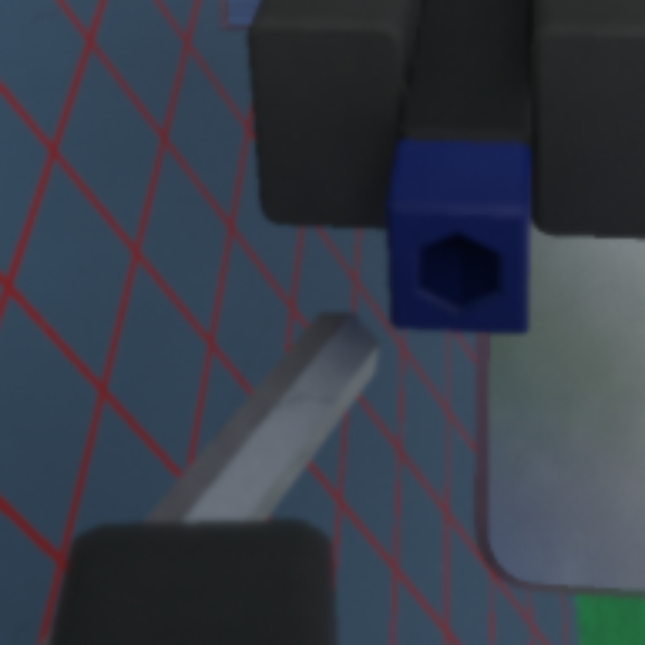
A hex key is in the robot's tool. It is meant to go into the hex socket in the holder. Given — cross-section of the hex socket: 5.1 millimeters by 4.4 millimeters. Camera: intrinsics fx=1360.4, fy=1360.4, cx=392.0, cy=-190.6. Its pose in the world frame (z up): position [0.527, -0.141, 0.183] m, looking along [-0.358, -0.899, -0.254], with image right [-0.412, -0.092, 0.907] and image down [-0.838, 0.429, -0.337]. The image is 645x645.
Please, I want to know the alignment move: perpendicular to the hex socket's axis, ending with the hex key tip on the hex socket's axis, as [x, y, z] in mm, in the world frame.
[1.5, -0.3, 7.1]
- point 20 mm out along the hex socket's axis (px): (430, 595)
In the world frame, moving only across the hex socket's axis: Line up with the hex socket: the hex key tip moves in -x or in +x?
+x
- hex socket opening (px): (457, 273)
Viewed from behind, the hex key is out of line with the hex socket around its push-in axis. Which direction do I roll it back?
Counterclockwise
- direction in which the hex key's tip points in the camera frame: [0.45, -0.27, 0.85]
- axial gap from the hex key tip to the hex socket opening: 0.9 mm
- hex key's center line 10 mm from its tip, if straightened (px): (322, 484)
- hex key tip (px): (349, 339)
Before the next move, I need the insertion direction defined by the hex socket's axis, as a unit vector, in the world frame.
[-0.09, -1.00, -0.03]
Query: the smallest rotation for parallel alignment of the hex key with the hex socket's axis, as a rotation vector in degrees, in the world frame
[18, -2, 10]
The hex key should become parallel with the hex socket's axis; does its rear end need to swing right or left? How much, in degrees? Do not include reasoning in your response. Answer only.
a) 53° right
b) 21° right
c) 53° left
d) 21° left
b
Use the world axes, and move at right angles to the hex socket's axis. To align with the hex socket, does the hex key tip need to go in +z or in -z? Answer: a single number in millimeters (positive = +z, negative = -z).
7.1
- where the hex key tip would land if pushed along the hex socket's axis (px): (351, 328)
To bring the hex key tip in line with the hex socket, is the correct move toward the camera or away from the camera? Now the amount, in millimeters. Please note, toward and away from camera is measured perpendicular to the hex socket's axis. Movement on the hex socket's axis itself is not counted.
toward, 4.9 mm
